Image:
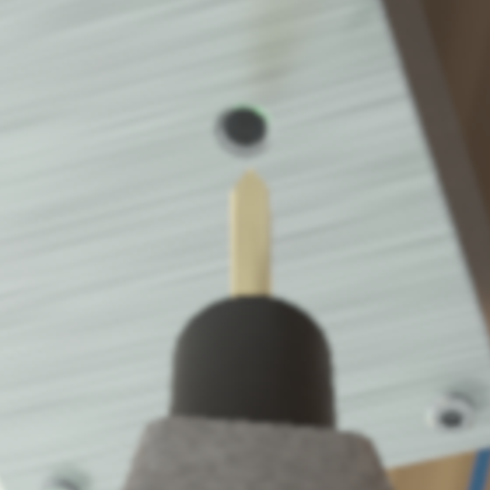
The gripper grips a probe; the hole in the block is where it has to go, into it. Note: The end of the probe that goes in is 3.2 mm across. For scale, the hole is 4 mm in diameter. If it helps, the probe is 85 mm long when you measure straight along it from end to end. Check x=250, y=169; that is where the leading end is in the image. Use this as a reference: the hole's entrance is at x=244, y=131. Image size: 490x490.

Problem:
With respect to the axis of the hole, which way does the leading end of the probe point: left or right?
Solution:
Left
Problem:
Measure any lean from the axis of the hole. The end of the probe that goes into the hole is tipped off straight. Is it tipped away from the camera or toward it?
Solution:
away
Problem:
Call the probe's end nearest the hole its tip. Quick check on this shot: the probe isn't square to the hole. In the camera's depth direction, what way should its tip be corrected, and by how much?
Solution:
Toward the camera, 6°
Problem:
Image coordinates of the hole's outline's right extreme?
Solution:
x=267, y=134
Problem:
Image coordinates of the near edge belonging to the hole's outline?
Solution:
x=247, y=111
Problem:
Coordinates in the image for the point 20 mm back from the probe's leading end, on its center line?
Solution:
x=251, y=283
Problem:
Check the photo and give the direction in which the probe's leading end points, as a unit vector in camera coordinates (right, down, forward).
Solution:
[0.00, -0.54, 0.84]
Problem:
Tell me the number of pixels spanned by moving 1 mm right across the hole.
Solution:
11.6
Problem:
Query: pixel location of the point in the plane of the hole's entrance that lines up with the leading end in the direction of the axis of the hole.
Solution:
x=255, y=133
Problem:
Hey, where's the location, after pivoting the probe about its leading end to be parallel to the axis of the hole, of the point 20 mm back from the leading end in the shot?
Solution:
x=230, y=304
